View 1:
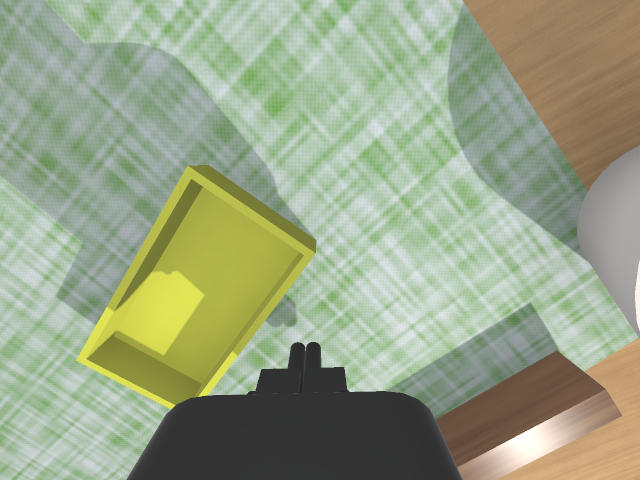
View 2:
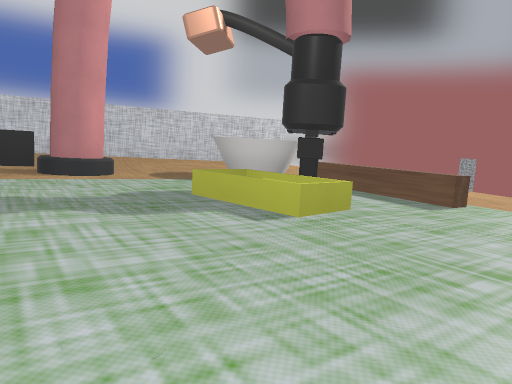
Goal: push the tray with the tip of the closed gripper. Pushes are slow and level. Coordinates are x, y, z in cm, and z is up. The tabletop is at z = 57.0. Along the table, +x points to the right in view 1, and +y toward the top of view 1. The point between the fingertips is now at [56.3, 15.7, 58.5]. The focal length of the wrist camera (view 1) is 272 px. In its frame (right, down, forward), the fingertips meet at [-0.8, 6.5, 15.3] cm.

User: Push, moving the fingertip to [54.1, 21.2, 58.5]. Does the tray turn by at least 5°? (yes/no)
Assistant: yes

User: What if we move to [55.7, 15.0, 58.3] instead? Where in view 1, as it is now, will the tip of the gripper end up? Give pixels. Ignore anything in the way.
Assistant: [296, 362]

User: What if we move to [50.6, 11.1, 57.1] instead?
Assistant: [221, 399]

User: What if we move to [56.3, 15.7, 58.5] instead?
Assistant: [306, 355]

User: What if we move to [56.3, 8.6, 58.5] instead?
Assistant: [307, 448]
